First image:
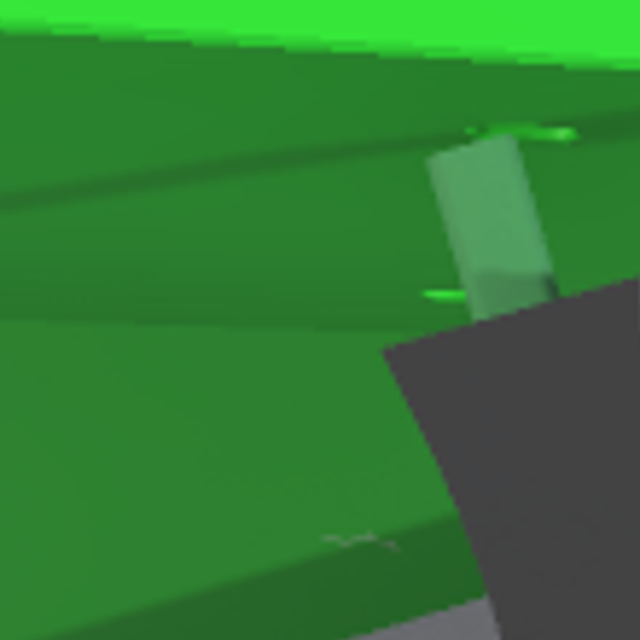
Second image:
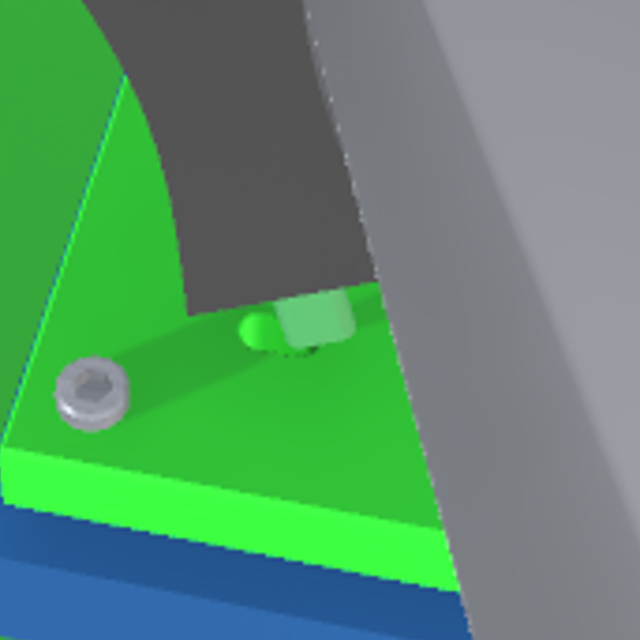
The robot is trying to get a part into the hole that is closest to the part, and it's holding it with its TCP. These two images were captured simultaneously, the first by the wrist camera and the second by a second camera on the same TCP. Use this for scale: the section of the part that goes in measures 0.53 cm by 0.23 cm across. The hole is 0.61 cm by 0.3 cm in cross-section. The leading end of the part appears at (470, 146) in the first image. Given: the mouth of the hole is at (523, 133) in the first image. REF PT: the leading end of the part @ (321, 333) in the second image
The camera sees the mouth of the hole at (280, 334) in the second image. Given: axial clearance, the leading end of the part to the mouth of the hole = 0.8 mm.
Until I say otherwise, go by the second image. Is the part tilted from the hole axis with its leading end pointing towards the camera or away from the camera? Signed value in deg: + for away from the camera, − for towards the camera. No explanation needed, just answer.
-8

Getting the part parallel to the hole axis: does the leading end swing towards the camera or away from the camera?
Away

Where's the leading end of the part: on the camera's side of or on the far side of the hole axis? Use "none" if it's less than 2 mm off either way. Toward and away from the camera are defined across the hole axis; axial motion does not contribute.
none

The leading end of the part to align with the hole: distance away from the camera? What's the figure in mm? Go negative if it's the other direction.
0.3

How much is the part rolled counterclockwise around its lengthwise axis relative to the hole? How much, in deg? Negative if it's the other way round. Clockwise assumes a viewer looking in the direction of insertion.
12

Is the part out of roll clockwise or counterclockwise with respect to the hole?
Counterclockwise

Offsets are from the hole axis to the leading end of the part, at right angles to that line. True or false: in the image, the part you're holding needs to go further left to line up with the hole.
True

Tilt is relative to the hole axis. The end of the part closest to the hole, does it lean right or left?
It leans right.

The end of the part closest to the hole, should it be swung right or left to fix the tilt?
It should be swung left.

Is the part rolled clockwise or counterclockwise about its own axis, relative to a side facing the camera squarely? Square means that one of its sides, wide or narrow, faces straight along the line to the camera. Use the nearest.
Clockwise
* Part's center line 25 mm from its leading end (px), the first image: (592, 574)
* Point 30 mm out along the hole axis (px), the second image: (288, 49)
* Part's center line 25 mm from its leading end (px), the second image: (235, 67)
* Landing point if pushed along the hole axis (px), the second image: (321, 340)
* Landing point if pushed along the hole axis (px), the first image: (469, 131)
